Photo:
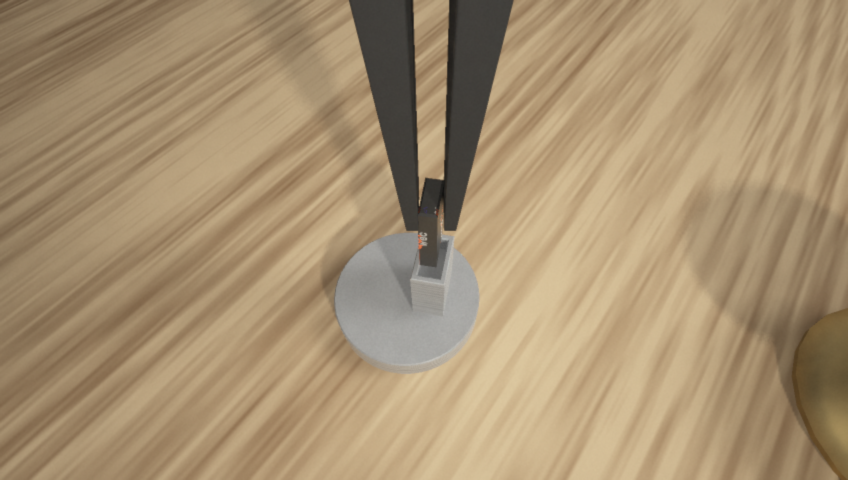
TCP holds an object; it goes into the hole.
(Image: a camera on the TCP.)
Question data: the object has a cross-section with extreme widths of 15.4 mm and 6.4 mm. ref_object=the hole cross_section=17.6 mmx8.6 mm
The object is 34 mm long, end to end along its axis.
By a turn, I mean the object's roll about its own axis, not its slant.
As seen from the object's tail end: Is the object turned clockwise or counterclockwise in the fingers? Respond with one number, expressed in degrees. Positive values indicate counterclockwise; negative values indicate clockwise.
-8.9

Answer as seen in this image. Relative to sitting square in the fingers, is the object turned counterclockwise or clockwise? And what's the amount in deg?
Clockwise, 8.9 deg

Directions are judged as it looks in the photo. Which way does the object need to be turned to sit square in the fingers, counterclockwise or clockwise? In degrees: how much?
Counterclockwise, 8.9 deg
